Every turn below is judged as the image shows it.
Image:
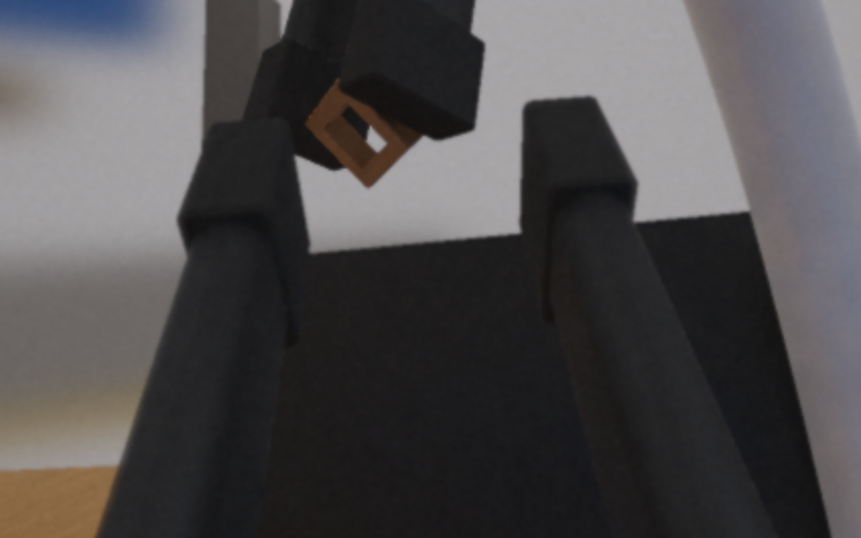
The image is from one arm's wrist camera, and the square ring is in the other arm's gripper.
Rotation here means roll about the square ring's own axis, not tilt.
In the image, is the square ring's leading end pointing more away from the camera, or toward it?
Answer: Toward
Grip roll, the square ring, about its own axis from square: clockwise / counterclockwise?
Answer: Counterclockwise
